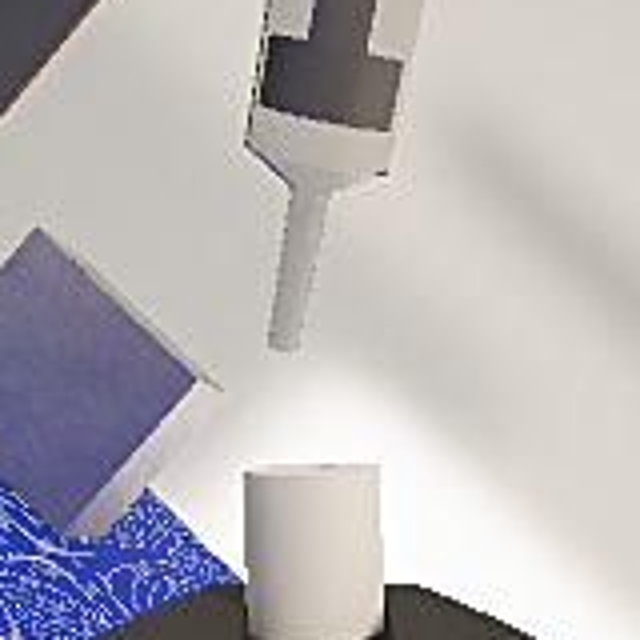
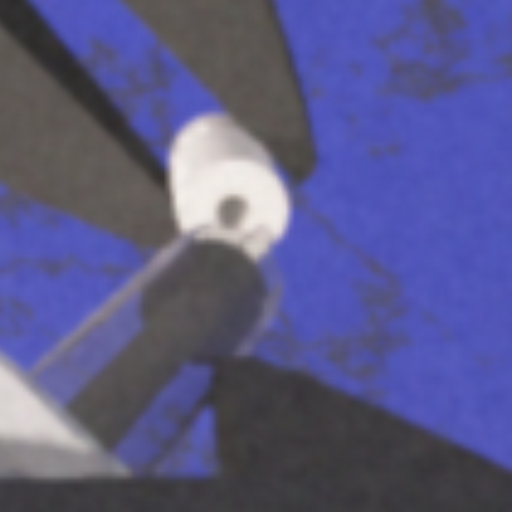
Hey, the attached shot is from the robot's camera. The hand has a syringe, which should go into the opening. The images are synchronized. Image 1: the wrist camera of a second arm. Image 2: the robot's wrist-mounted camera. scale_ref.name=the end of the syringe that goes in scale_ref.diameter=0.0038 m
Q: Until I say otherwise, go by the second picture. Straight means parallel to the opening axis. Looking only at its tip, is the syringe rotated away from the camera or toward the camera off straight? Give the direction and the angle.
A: Away from the camera, 10°
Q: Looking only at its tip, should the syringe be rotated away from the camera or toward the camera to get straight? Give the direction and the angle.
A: Toward the camera, 10°
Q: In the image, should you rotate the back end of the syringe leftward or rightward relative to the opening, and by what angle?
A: Rightward, 19°
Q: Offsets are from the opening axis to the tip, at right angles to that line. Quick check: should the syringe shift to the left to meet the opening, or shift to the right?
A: It should shift to the left.
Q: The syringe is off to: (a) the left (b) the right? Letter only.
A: b
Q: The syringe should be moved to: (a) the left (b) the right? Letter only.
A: a
